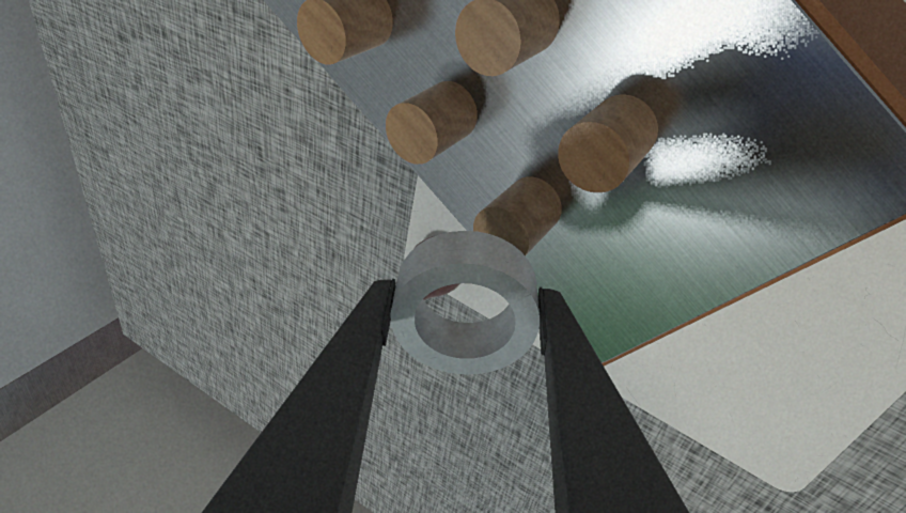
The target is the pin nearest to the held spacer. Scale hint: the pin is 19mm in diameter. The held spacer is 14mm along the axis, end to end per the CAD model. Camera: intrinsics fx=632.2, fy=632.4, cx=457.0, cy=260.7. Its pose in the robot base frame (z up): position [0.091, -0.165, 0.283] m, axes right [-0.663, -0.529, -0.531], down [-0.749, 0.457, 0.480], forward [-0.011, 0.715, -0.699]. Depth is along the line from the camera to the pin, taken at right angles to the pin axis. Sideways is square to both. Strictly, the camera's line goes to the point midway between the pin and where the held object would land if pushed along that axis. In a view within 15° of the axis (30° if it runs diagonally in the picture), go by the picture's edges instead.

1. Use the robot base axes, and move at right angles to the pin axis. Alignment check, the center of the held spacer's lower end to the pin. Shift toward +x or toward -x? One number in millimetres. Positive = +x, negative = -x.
3.8
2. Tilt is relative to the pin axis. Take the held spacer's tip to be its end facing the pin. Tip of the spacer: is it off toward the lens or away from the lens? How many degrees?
Away from the lens, 15.9°
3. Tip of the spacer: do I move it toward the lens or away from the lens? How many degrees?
Toward the lens, 15.9°
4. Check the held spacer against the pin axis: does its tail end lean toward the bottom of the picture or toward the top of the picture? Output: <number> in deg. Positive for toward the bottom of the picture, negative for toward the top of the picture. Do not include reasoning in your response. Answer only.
25.1
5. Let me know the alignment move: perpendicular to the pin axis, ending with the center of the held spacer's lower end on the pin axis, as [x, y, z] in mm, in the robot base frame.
[3.8, 2.1, 0.0]
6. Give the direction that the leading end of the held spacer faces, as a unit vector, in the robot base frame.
[0.41, 0.27, -0.87]
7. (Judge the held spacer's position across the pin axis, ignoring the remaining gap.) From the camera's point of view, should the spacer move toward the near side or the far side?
Toward the far side.
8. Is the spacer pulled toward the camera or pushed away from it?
pulled
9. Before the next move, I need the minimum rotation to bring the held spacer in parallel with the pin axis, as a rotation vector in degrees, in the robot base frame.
[-16, 24, 0]
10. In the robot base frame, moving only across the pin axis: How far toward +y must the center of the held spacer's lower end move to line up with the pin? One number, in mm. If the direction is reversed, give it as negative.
2.1
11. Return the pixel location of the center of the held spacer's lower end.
(466, 287)
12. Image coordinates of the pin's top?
(500, 235)
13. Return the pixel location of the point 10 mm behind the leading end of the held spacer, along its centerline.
(465, 312)
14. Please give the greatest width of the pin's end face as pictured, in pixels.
63 px
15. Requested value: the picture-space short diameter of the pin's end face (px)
48 px
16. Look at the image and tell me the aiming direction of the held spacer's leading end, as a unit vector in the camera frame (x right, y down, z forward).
[0.05, -0.60, 0.80]
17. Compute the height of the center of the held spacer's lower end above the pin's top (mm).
26.4 mm
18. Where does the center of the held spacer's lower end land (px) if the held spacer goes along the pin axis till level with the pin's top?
(513, 242)
